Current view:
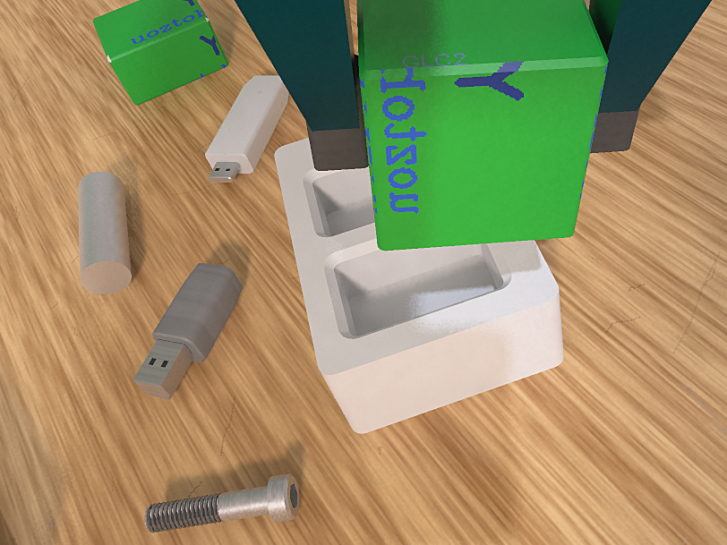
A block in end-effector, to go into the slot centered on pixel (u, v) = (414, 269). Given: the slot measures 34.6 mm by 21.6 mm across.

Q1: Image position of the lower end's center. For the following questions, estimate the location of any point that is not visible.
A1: [470, 203]
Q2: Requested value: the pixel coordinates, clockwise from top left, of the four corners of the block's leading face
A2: [378, 173], [548, 161], [568, 236], [383, 250]
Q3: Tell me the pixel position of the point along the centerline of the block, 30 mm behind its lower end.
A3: [475, 63]
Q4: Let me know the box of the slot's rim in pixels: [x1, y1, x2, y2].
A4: [330, 212, 505, 333]
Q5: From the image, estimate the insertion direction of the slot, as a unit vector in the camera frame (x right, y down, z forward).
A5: [0.16, 0.64, 0.75]
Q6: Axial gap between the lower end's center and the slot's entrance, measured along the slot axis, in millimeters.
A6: 29 mm
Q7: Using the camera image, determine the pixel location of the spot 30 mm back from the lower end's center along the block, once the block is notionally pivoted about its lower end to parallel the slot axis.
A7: [442, 65]
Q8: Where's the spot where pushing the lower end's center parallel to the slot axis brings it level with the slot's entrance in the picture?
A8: [488, 298]
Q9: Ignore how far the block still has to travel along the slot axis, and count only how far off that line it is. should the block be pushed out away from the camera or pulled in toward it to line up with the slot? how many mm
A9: pushed out away from the camera, 13 mm
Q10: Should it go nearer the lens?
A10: No
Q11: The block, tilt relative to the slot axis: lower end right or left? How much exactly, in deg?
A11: left, 9.0°
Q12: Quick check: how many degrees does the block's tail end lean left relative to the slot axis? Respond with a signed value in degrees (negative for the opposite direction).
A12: -9.0
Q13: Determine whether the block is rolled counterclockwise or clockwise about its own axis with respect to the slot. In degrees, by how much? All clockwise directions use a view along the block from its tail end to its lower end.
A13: clockwise, 11.0°
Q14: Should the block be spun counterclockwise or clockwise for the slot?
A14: Counterclockwise
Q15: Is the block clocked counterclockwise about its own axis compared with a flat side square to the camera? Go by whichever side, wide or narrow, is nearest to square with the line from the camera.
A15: yes
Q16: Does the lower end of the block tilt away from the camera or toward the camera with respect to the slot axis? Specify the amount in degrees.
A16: away, 1.9°
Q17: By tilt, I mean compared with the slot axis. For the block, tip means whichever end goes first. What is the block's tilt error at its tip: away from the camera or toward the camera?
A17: The tip is off by 1.9° away from the camera.
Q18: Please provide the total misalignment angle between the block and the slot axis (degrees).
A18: 9.2°
